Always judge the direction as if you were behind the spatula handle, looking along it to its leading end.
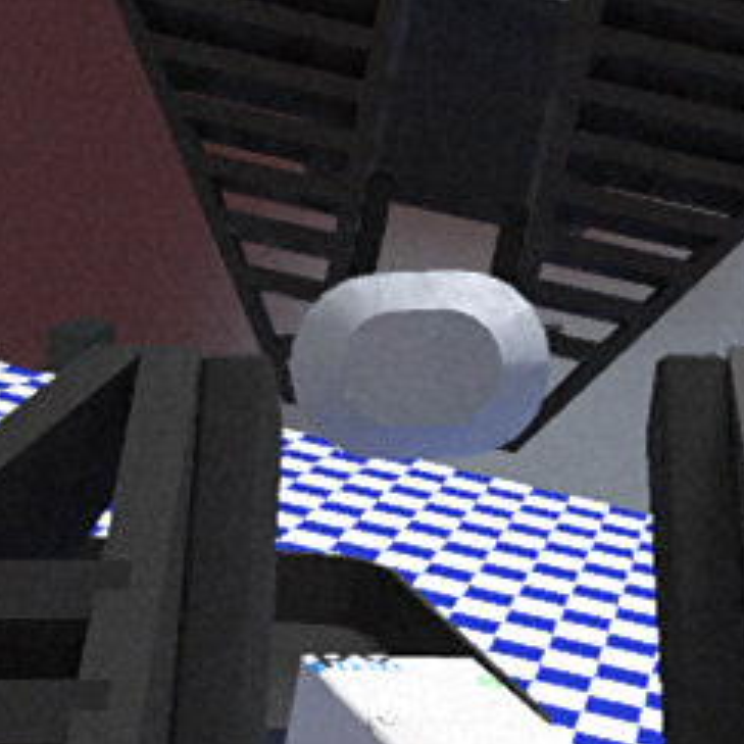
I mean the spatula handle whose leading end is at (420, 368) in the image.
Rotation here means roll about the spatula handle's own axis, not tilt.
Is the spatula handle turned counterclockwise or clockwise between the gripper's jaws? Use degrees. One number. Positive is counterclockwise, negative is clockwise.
-15.0
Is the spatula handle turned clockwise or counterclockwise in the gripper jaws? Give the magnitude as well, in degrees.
15.0° clockwise
